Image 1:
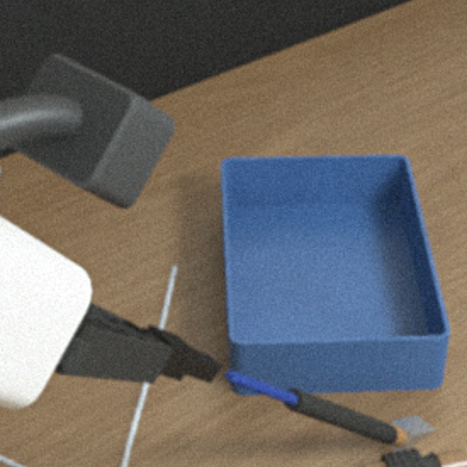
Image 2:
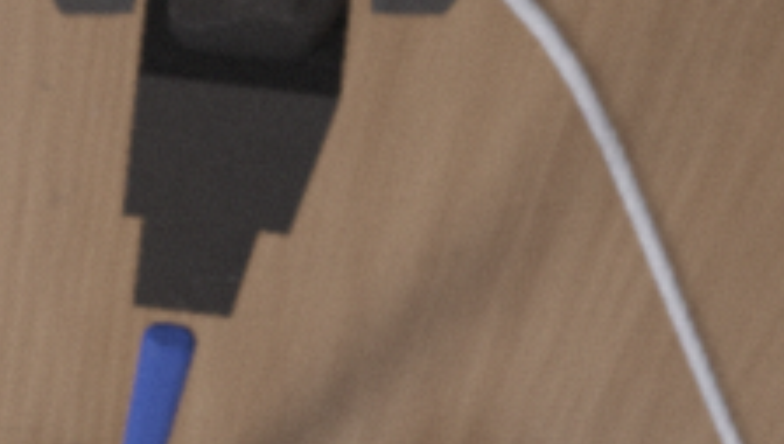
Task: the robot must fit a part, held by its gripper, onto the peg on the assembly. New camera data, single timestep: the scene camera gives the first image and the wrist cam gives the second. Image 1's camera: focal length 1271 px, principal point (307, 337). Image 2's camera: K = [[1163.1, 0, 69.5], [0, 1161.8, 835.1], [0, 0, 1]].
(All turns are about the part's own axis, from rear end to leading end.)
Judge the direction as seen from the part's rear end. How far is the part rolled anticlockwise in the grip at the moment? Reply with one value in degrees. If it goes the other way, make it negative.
-6
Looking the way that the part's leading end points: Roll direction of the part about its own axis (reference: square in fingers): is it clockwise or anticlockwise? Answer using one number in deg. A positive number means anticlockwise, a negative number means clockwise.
-6
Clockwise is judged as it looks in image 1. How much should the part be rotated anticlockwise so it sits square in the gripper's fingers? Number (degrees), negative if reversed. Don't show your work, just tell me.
6
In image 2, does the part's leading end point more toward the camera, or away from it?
Away
